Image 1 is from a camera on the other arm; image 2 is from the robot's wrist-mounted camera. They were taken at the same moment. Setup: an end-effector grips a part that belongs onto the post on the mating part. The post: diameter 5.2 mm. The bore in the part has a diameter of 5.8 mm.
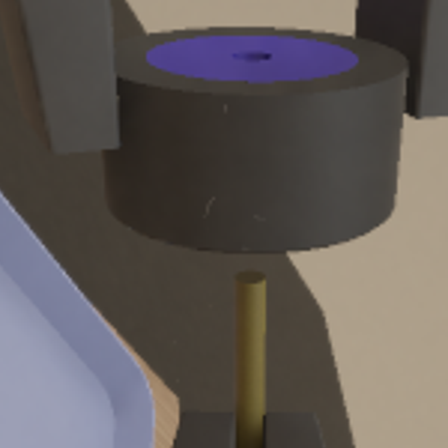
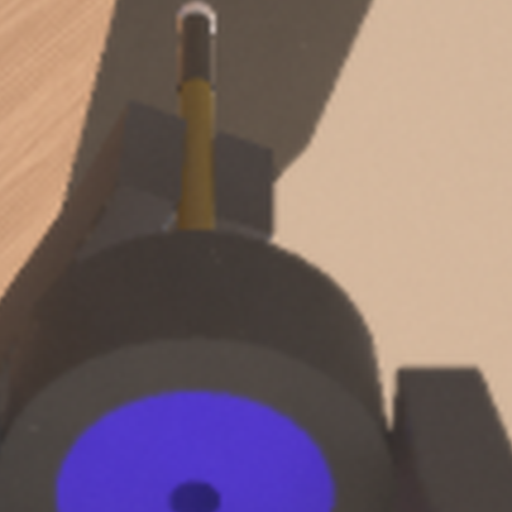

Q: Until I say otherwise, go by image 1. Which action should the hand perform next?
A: It's lined up and straight, so push it straight on.
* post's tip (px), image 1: (250, 277)
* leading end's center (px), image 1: (250, 199)
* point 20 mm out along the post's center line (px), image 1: (251, 157)
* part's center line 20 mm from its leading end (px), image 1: (252, 68)
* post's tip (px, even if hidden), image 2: (195, 318)
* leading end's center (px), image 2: (195, 381)
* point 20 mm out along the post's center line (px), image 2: (195, 416)
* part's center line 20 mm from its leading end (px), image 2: (194, 490)
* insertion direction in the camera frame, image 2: [0.00, -0.58, 0.81]
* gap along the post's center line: 1.3 cm
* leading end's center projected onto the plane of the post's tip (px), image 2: (195, 318)
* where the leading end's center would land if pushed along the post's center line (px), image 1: (250, 277)

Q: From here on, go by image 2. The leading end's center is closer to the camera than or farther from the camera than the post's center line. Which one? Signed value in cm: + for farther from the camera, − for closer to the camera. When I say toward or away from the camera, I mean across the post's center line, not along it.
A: 0.0
